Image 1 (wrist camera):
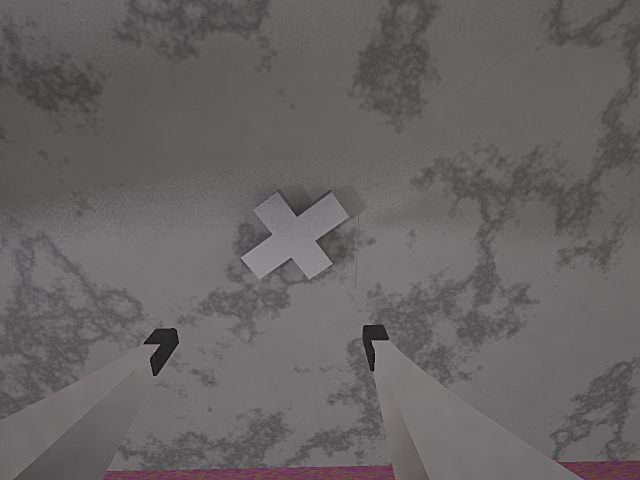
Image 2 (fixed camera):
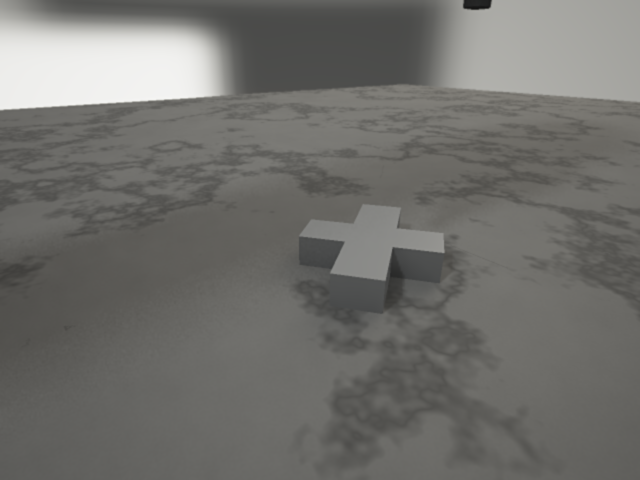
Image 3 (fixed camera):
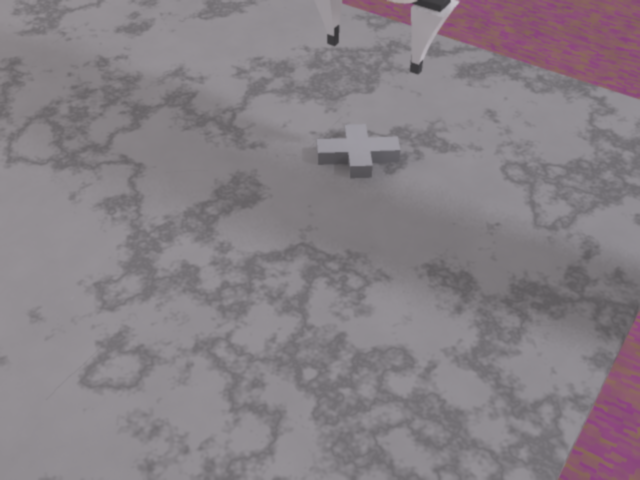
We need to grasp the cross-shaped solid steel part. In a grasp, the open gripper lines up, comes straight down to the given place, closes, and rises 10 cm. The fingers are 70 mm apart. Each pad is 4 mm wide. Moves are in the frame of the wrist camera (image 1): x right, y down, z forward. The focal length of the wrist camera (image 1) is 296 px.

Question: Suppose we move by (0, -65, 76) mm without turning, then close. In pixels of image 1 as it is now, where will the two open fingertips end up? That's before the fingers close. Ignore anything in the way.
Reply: (236, 195) and (346, 194)

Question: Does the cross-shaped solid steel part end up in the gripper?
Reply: No

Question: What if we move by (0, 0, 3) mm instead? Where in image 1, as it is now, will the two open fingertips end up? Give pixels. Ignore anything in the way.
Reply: (182, 333) and (361, 330)

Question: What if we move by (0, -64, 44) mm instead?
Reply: (218, 188) and (350, 187)

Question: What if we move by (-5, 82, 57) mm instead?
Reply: (218, 445) and (340, 442)
